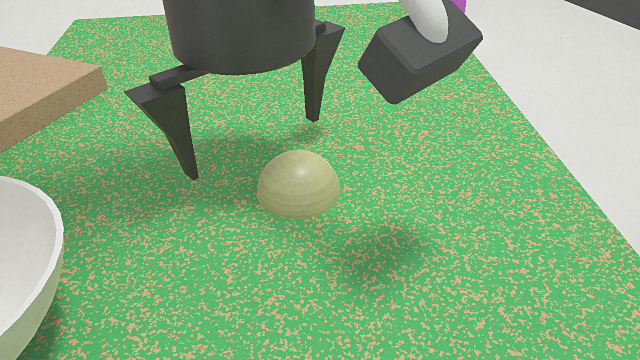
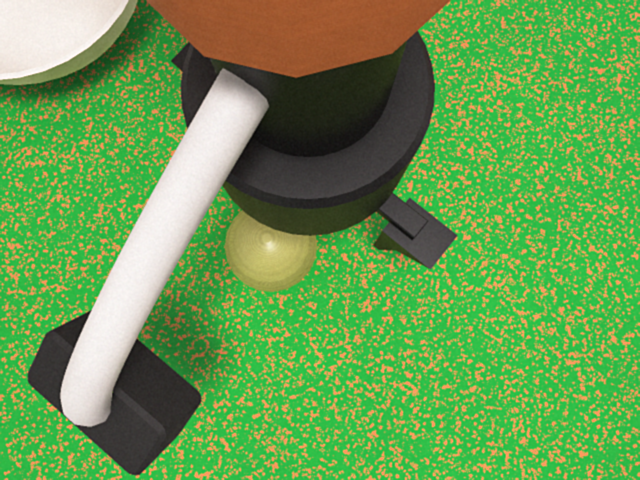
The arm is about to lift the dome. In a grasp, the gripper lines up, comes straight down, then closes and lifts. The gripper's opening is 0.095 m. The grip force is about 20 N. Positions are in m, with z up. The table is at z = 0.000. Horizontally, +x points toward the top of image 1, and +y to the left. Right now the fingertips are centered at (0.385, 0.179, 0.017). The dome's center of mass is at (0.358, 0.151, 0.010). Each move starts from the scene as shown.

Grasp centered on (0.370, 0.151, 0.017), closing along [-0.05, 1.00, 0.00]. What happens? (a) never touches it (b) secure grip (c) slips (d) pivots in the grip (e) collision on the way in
c

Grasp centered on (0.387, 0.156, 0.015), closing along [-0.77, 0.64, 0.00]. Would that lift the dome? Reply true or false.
false
